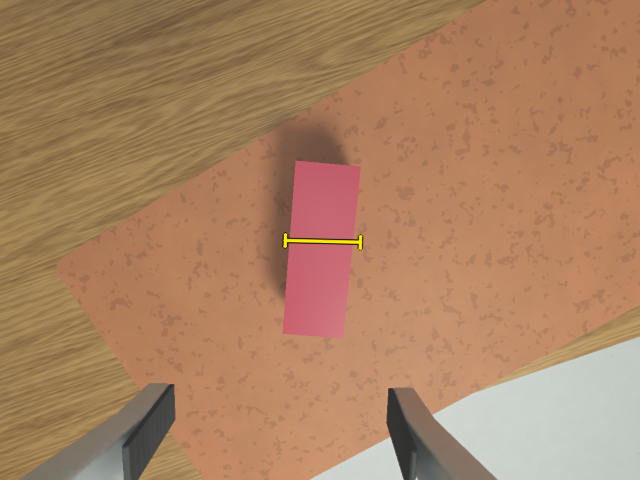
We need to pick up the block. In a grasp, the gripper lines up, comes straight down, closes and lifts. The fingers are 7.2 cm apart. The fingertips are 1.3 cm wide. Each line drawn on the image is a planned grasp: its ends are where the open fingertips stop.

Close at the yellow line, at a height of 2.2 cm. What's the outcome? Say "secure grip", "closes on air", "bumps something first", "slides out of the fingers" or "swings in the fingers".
secure grip
